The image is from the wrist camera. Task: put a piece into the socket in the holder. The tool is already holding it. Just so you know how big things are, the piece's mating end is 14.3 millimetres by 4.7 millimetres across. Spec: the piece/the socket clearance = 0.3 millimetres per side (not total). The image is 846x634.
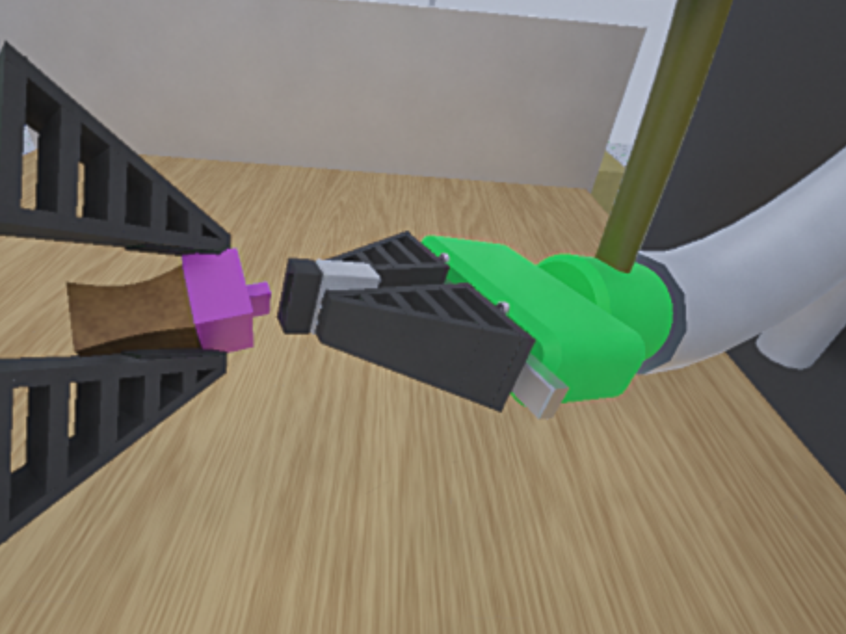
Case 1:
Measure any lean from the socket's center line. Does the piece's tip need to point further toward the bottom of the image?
Yes
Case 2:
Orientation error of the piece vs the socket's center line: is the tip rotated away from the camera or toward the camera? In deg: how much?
7° toward
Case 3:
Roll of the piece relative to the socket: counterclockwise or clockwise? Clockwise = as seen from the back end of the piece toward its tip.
Clockwise
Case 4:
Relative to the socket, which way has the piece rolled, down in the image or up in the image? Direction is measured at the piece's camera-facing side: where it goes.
Down
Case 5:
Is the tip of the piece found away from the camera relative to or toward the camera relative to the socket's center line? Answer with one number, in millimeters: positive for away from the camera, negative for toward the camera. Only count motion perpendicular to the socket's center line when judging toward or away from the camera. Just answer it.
+8
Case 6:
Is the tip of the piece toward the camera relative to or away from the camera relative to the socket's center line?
Away
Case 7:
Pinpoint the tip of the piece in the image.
(268, 296)
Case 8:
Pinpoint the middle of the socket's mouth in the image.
(285, 296)
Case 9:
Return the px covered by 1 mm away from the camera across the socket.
1.1
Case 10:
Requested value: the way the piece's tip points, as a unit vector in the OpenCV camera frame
[0.90, -0.20, 0.38]
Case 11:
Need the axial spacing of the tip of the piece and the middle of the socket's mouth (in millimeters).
2
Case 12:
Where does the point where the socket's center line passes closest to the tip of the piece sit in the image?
(276, 295)
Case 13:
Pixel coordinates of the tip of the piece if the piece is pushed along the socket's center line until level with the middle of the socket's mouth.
(277, 297)
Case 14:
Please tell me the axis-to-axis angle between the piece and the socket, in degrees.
15
